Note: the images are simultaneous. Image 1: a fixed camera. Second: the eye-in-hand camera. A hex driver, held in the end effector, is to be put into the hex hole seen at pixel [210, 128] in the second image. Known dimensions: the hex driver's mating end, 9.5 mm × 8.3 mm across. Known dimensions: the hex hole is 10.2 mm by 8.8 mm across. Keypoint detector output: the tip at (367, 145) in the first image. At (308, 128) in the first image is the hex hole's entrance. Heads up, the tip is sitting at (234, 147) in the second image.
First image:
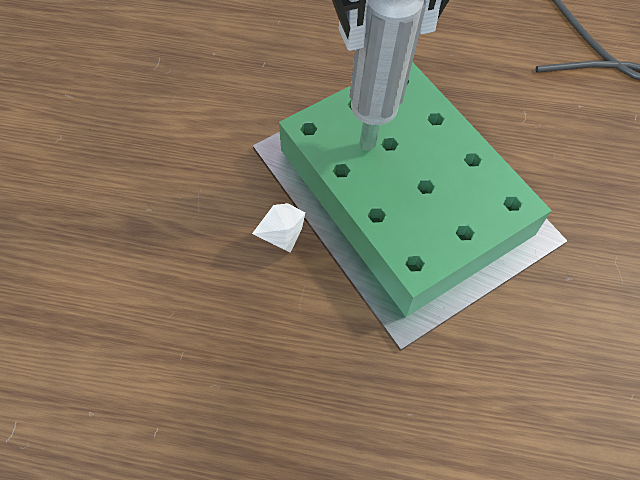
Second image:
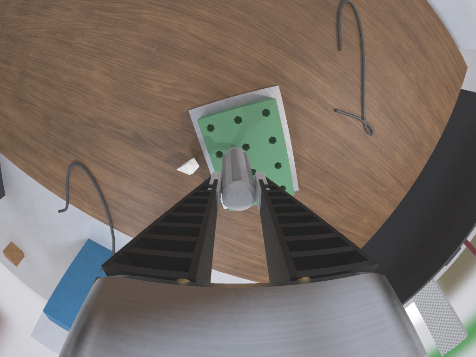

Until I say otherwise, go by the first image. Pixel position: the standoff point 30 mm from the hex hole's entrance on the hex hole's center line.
(308, 95)
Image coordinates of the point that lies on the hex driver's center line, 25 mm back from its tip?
(372, 118)
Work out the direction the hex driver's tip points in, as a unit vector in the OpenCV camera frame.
[-0.04, 0.44, 0.90]
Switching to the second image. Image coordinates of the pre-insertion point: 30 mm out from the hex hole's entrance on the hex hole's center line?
(207, 133)
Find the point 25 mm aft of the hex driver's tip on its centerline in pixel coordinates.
(235, 154)
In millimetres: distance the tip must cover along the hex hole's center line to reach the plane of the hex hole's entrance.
3 mm
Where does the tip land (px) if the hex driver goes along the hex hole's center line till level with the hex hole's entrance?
(234, 146)
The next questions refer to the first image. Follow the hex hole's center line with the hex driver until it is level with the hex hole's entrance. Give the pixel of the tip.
(366, 148)
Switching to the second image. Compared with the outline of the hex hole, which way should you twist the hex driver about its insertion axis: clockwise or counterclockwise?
Twist it counterclockwise.
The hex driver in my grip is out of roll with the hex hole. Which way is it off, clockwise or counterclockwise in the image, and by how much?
Clockwise, by 16°.
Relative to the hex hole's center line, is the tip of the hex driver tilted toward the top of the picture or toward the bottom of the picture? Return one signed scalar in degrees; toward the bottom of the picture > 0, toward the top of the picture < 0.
-1
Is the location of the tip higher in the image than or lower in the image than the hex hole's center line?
lower
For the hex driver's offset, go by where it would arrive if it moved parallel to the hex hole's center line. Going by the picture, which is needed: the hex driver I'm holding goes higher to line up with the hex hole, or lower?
higher
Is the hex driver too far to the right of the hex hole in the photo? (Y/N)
Y
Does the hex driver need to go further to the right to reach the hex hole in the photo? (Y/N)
N
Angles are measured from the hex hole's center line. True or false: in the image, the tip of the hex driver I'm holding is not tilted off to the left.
False
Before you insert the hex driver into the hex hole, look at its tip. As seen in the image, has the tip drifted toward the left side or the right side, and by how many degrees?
The left side, 2 degrees
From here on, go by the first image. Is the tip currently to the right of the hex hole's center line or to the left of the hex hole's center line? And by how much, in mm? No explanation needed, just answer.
35 mm right
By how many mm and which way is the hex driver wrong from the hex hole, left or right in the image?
35 mm right
